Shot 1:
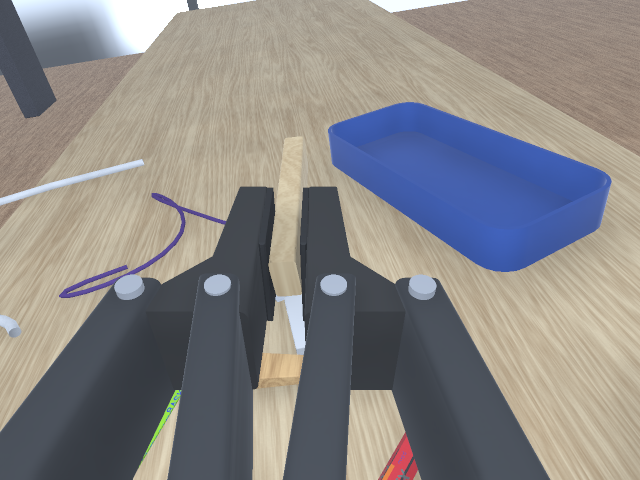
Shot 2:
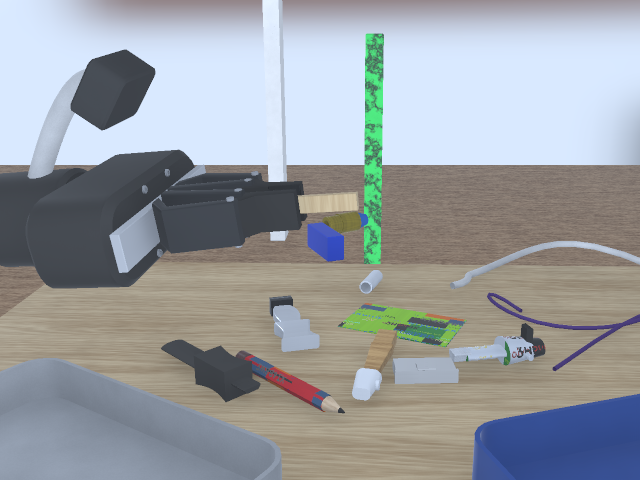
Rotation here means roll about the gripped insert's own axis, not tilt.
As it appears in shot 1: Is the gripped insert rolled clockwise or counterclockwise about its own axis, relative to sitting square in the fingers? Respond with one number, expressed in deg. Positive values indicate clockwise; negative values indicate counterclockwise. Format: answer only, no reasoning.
-7
